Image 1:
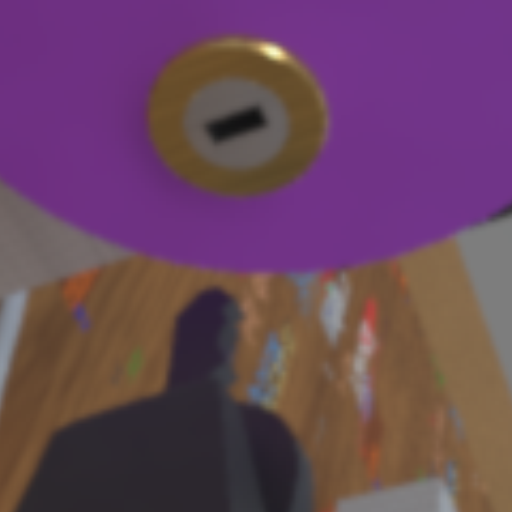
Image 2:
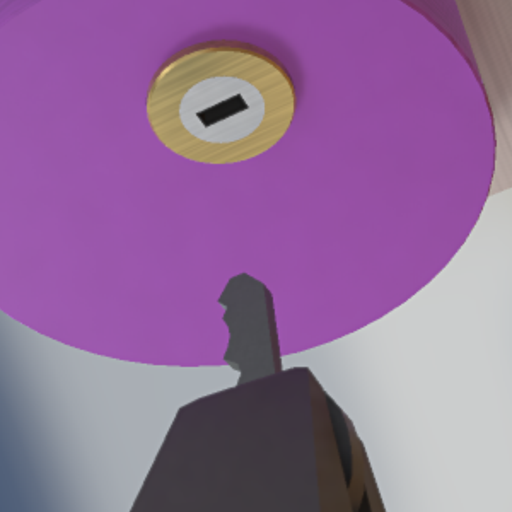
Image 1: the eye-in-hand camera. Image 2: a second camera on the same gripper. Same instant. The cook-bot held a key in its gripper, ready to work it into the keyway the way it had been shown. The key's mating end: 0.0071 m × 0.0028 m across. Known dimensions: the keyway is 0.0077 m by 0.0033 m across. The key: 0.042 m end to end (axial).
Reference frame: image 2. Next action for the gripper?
It's lined up and straight, so slide it straight in.
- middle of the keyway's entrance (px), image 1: (236, 124)
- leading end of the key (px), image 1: (214, 297)
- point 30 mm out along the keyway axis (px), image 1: (215, 276)
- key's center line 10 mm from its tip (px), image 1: (205, 360)
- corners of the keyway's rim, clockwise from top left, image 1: (202, 124), (258, 104), (269, 125), (214, 144)
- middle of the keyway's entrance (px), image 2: (222, 110)
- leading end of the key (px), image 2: (241, 280)
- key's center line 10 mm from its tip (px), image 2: (248, 339)
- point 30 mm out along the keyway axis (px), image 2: (240, 258)
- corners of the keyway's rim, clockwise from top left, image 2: (195, 113), (239, 92), (249, 107), (205, 127)
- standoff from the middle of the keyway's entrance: 33.8 mm
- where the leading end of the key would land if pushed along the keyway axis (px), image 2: (221, 111)
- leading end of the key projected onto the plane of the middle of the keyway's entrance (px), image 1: (237, 123)
